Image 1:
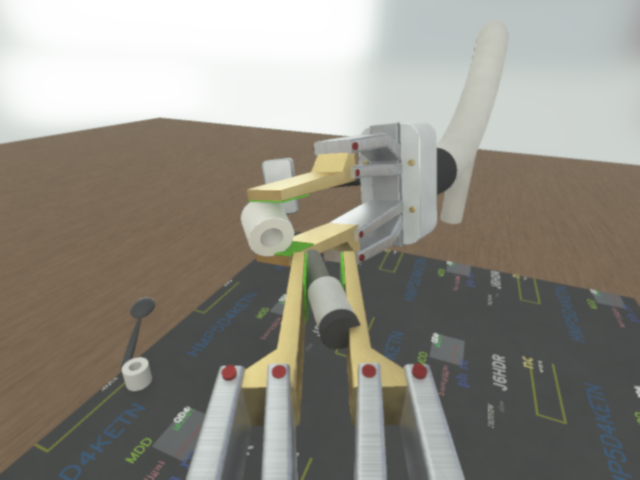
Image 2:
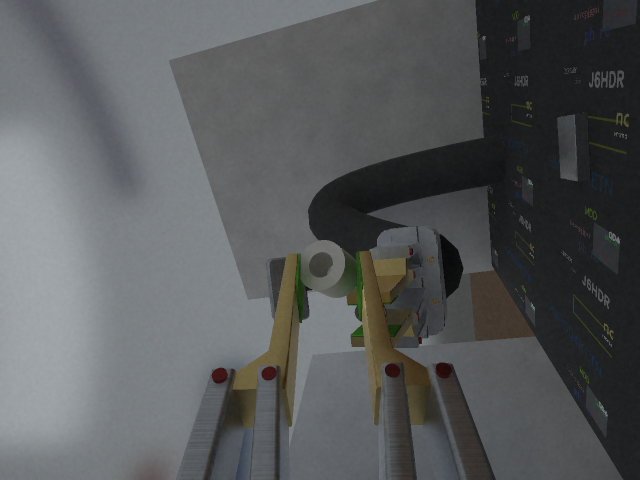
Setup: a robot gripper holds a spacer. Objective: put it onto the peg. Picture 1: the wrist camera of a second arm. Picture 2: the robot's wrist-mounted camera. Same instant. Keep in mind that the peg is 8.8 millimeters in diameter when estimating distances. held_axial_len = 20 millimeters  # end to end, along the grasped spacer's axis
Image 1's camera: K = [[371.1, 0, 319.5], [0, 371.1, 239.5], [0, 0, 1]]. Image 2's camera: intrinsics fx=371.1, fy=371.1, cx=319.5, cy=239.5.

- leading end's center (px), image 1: (271, 237)
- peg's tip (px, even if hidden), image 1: (311, 256)
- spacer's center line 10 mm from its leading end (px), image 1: (267, 226)
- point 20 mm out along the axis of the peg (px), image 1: (304, 239)
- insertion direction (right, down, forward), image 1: [0.20, 0.42, -0.89]
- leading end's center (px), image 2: (337, 274)
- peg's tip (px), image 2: (363, 312)
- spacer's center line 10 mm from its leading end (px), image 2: (329, 269)
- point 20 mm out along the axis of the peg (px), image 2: (358, 312)
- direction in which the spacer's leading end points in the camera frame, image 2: [0.41, 0.30, 0.86]
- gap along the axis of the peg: 3.1 mm
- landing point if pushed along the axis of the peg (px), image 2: (339, 275)
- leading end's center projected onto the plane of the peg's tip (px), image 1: (272, 240)
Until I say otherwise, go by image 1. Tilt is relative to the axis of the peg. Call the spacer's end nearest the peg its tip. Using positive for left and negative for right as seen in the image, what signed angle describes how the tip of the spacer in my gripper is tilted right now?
-5°
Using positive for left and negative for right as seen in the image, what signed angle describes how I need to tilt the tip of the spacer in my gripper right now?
5°
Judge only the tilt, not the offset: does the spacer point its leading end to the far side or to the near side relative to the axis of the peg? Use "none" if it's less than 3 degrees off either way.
far side
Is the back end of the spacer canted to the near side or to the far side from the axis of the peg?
near side
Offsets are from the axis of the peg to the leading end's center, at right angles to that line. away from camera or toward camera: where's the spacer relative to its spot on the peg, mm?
toward camera, 14.0 mm
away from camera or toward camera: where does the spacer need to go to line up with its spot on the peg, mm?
away from camera, 14.0 mm
